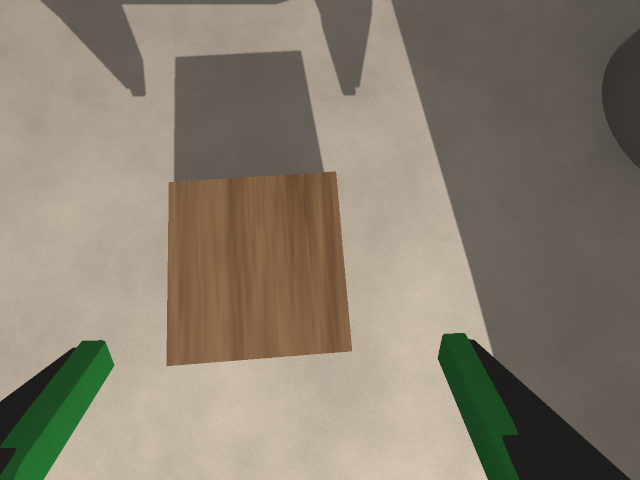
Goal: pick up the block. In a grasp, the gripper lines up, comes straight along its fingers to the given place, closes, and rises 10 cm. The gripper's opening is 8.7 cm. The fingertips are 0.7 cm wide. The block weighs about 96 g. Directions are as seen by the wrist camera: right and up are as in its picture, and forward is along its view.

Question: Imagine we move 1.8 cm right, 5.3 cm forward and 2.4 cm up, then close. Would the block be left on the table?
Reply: Yes.

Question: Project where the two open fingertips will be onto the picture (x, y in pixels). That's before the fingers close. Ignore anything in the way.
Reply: [229, 252] and [438, 249]

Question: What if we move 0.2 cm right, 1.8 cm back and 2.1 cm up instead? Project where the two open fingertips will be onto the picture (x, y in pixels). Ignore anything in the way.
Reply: [68, 278] and [474, 272]

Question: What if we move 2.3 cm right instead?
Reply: [197, 352] and [524, 345]
